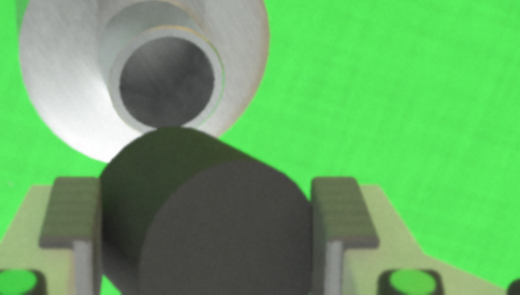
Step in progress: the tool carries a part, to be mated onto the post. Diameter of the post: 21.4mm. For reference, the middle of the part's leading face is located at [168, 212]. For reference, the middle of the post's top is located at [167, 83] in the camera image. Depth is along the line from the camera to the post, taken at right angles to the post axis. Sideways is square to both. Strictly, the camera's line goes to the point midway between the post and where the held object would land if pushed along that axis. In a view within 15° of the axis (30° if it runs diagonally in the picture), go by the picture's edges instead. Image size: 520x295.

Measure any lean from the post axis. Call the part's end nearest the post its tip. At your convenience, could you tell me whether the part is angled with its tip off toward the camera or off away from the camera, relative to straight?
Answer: Away

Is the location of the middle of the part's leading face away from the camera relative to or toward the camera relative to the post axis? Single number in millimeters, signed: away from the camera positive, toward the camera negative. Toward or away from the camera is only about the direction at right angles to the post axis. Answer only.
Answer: 3.5
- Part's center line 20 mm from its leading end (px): [231, 259]
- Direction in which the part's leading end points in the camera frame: [-0.40, -0.06, 0.91]
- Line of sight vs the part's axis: 29.1 deg
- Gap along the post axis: 35.9 mm
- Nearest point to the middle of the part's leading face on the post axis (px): [212, 167]
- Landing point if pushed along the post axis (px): [132, 119]
